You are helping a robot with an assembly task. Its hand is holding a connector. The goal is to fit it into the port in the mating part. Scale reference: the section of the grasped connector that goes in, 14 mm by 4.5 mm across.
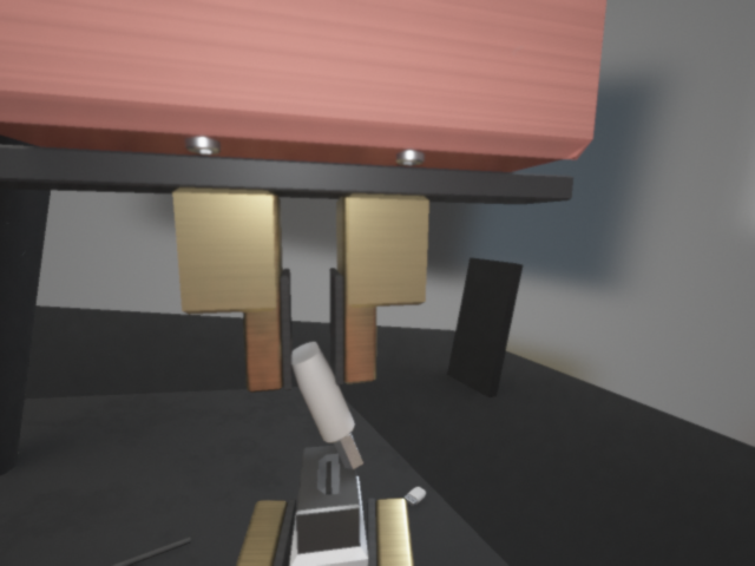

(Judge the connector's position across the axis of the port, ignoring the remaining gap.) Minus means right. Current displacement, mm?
-5.4 mm

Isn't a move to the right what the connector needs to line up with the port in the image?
No

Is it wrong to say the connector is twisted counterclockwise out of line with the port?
No

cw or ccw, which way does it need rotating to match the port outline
cw

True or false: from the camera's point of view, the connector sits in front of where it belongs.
False

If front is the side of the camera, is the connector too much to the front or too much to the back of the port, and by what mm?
Too much to the back, 5.4 mm.

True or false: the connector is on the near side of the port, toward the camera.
False

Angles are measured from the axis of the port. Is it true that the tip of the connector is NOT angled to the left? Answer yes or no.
yes

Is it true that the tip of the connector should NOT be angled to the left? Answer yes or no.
no

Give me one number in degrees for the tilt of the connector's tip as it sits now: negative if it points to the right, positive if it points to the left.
-21°
